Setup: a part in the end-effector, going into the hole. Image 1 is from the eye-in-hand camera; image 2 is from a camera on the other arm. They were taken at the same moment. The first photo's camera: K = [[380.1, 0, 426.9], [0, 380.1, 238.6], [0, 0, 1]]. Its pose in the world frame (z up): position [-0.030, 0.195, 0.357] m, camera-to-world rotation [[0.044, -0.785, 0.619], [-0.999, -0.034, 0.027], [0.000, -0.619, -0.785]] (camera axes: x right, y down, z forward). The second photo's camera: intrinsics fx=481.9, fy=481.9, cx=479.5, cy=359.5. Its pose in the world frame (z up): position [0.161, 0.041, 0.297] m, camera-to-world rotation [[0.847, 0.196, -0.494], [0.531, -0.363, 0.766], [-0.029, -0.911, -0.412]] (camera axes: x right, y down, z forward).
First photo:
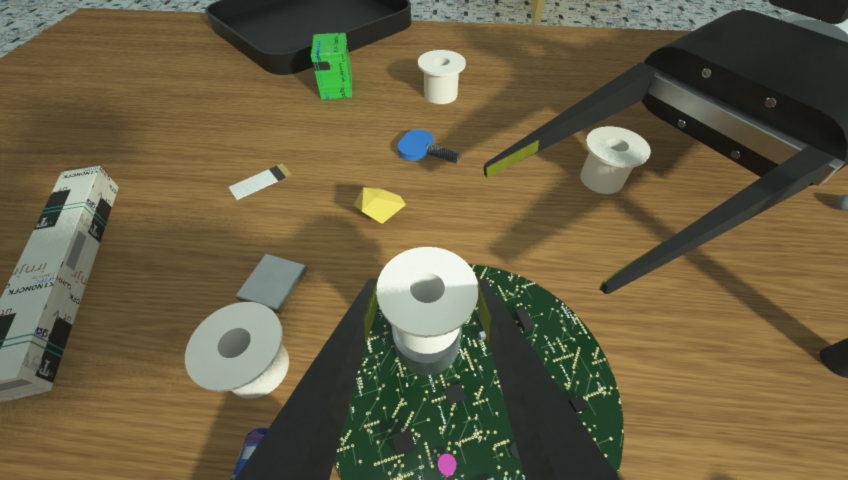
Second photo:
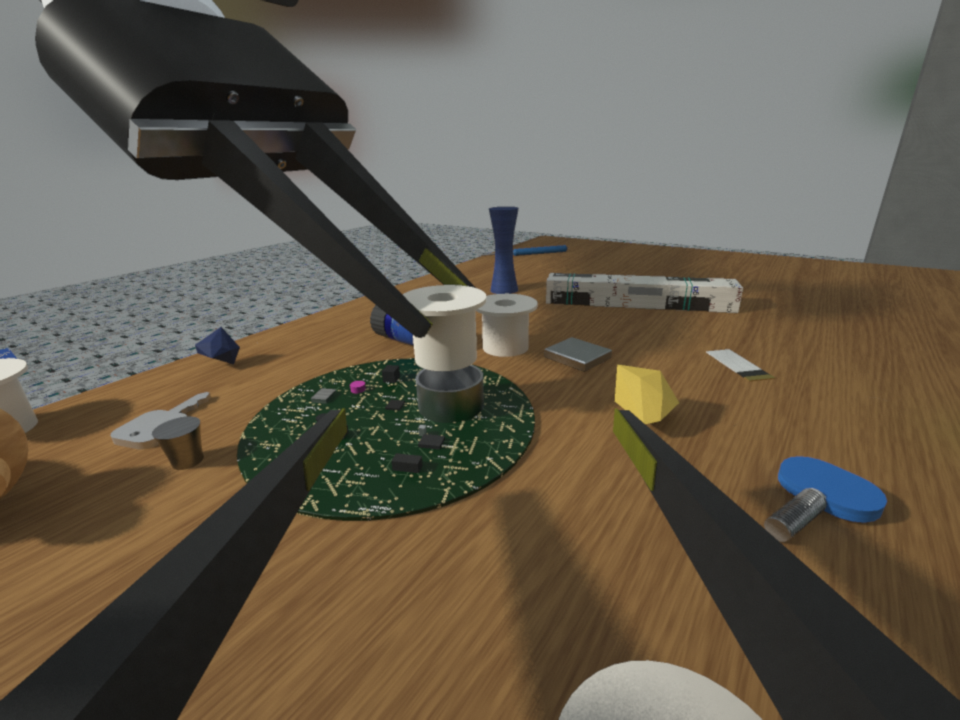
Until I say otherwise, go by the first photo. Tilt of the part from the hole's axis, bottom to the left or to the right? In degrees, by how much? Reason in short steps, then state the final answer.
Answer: Bottom at x=427, y=322
20 mm back along its center line: x=427, y=298
If it were straight, that would be at x=427, y=298
The difference has a component of 0.1 px to the right
At about 2.62 px/mm, that's 0.1 / 2.62 = 0.0 mm
Its top leans asin(0.0 / 20) = 0° that way
So: 0°
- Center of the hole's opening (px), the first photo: x=427, y=328
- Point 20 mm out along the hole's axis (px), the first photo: x=427, y=307
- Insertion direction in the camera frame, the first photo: [0.00, 0.62, 0.79]
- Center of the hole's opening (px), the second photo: x=449, y=376
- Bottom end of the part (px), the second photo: x=446, y=357
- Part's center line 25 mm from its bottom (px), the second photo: x=442, y=304
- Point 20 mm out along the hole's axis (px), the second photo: x=447, y=335
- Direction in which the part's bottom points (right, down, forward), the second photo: [0.03, 0.91, 0.41]
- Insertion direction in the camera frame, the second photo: [0.03, 0.91, 0.41]
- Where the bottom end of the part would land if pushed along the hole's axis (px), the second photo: x=447, y=375
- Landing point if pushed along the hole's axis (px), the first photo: x=427, y=331

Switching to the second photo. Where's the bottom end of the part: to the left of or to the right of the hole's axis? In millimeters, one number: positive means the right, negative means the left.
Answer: -1.0
